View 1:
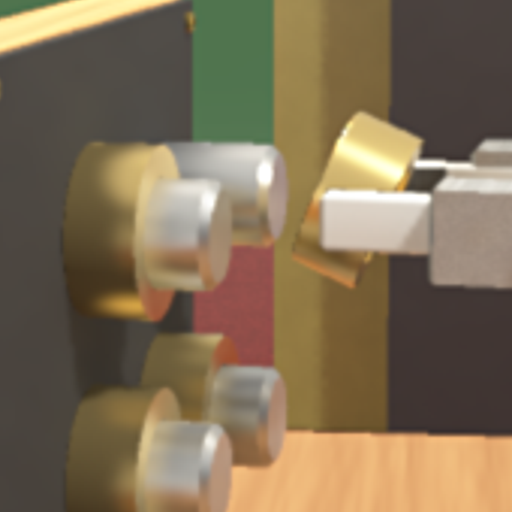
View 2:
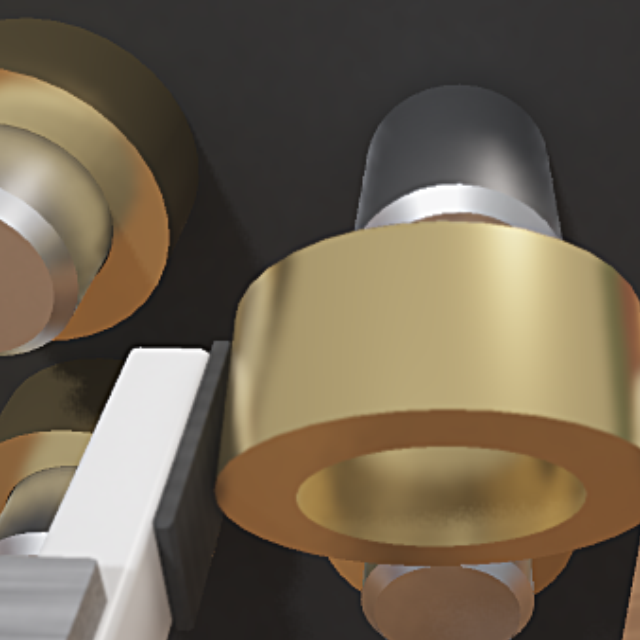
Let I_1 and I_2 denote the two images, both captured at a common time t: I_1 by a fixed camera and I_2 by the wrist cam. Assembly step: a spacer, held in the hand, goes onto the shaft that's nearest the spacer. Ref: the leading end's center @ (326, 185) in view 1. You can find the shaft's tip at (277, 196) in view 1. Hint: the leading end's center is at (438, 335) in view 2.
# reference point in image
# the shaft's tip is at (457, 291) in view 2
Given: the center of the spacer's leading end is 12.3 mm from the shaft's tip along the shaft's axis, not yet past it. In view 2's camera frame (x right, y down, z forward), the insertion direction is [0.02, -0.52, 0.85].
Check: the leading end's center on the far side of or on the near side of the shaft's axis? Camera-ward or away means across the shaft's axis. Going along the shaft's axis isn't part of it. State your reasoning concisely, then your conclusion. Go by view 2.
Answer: View 2: leading end at (438, 335), shaft at (457, 291)
View 1: leading end at (326, 185), shaft at (277, 196)
Let g be the gap along the axis, d the offset away from view 2's camera, and s the offset to the right in view 2
s ≈ -1.8 mm
In view 2 it looks 4.2 mm out along the axis: 0.58 g + 0.82 d + 0.01 s = 4.2
In view 1 it looks 11.4 mm out along the axis: 0.97 g + 0.04 d + 0.22 s = 11.4
Solving: g = 12.3 mm, d = -3.6 mm
Answer: near side

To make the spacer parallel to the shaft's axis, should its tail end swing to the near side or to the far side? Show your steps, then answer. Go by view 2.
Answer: If it were straight, the spacer would be seen about 38° from end-on
It's seen about 61° from end-on
Its tail end leans 61 - 38 = 23° to the far side, so its leading end points to the near side
Answer: near side

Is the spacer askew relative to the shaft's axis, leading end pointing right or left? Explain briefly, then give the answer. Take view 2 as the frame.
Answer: Leading end at (438, 335)
10 mm back along its center line: (440, 433)
If it were straight, that would be at (436, 406)
The difference has a component of 3.4 px right
At about 11.27 px/mm, that's 3.4 / 11.27 = 0.3 mm
Its tail end leans asin(0.3 / 10) = 2° that way, so its leading end points left
Answer: left

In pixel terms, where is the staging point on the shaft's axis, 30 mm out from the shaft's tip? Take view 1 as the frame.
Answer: (401, 201)

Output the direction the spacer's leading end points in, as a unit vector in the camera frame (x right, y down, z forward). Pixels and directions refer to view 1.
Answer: [-0.89, -0.42, 0.17]

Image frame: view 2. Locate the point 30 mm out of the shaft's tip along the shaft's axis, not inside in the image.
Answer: (457, 503)

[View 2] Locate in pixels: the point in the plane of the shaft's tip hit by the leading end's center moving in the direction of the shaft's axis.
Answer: (440, 264)

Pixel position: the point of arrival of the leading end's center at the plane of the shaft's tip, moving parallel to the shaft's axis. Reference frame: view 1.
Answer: (275, 183)

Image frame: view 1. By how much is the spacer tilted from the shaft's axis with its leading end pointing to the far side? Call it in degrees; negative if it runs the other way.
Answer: -6

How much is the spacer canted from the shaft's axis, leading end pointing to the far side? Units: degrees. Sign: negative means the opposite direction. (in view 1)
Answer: -6
